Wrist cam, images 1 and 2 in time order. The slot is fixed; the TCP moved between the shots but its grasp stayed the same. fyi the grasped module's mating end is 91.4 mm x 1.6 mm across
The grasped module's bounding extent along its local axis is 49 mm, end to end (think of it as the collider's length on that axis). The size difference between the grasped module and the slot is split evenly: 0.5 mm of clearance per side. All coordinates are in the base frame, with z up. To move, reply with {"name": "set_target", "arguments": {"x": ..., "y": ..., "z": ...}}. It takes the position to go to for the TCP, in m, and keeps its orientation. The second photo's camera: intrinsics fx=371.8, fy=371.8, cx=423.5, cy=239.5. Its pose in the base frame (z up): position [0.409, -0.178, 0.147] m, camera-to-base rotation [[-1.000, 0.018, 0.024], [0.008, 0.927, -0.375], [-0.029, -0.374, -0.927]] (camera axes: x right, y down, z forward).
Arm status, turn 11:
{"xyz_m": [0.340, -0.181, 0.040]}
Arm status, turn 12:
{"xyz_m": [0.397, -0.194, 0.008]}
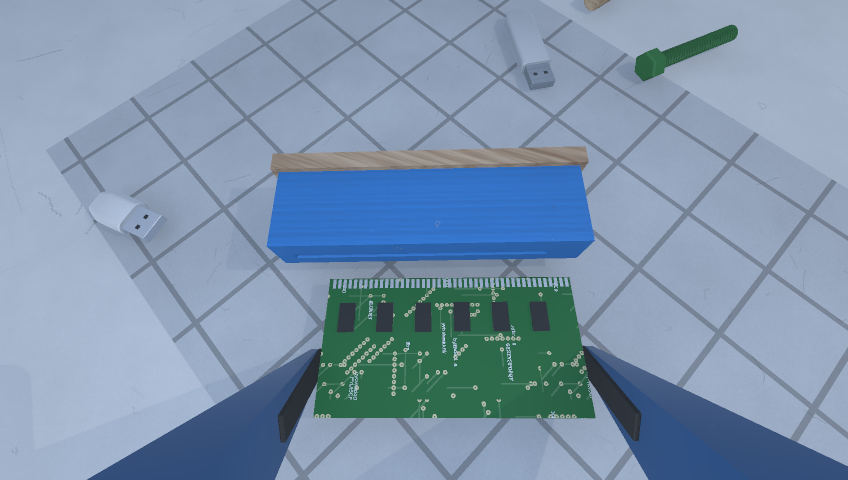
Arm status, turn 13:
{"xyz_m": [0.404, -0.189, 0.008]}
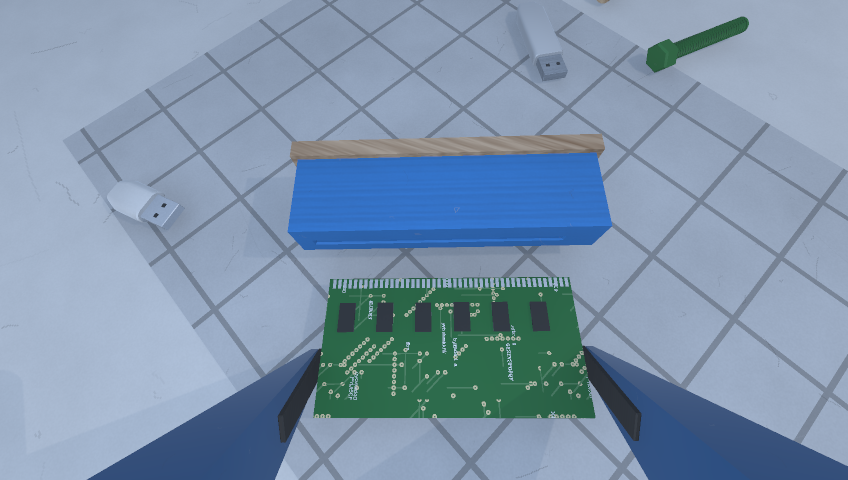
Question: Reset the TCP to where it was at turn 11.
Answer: {"name": "set_target", "arguments": {"x": 0.340, "y": -0.181, "z": 0.040}}
